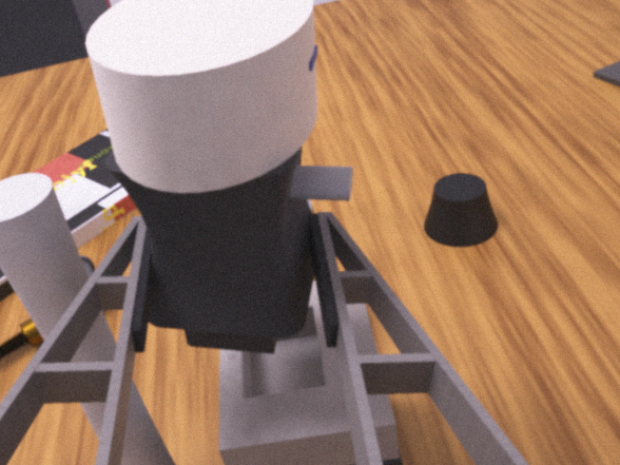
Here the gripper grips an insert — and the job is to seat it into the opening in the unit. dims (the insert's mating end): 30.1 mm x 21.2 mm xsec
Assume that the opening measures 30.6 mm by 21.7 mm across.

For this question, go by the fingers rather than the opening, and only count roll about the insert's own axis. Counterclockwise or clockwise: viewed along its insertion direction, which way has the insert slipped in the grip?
It has slipped clockwise in the grip.
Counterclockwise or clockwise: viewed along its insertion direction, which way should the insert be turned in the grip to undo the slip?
It should be turned counterclockwise in the grip.
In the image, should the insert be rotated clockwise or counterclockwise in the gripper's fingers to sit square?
counterclockwise
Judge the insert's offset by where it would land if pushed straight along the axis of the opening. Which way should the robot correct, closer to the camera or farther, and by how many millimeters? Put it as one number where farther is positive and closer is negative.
+5.2 mm
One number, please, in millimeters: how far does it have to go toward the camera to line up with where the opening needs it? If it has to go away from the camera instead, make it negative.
-5.2 mm
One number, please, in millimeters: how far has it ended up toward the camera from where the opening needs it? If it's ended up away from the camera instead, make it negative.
+5.2 mm
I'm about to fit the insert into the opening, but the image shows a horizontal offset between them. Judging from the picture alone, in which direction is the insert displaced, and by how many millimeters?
Left, 6.6 mm.
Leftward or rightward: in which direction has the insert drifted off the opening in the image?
Leftward
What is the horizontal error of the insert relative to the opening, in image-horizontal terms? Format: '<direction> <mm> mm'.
left 6.6 mm
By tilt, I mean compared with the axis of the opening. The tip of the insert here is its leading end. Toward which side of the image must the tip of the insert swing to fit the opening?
Right
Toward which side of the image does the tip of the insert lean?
Left
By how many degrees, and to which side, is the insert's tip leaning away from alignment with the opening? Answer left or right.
6 degrees, left
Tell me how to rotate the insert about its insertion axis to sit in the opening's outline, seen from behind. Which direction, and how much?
Counterclockwise, 14 degrees
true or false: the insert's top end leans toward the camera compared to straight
true
